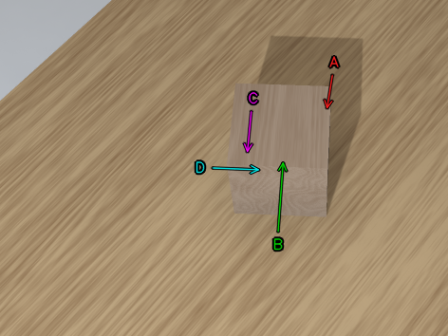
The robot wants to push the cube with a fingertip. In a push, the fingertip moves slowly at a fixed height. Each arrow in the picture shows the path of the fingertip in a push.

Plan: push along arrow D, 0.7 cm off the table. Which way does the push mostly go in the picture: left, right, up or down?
right

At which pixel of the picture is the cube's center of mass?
[281, 151]

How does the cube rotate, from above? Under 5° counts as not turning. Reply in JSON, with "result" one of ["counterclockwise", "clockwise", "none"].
{"result": "none"}
